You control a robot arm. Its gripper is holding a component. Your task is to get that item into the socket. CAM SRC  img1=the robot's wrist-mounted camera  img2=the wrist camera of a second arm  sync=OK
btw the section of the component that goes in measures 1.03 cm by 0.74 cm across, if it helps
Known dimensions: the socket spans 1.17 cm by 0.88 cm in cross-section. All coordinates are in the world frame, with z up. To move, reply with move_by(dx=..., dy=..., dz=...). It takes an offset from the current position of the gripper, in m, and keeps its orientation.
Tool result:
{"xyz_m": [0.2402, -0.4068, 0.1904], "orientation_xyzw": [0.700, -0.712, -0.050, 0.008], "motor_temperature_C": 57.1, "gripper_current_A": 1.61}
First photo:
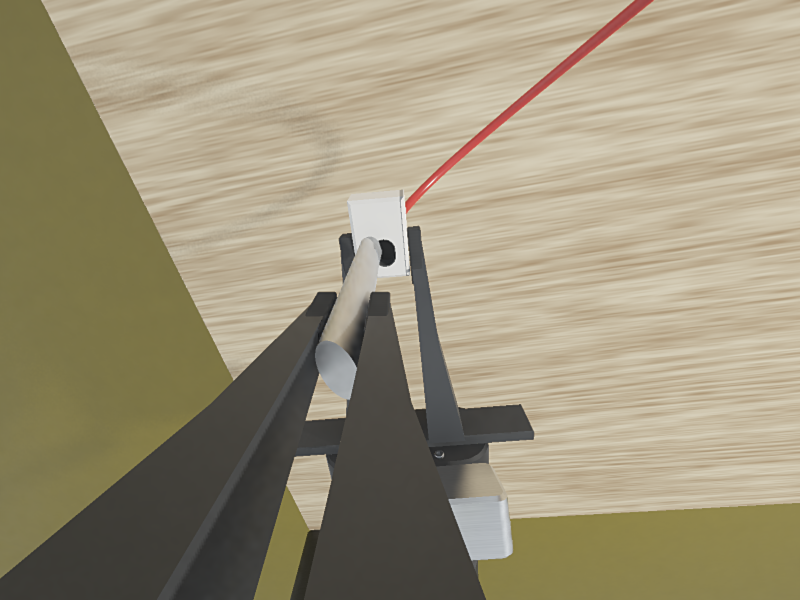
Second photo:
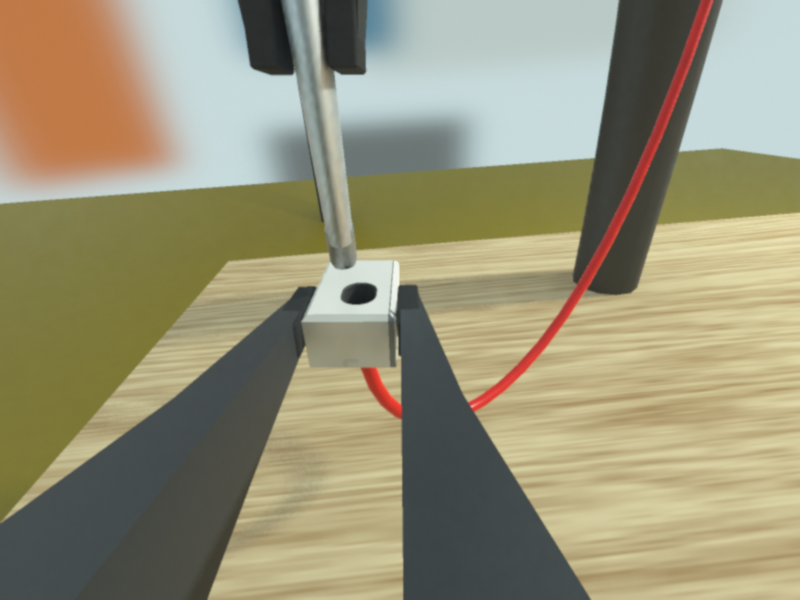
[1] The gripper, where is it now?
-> [0.2402, -0.4068, 0.1904]
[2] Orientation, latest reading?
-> [0.700, -0.712, -0.050, 0.008]
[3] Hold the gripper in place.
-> move_by(dx=0.0000, dy=0.0000, dz=0.0000)
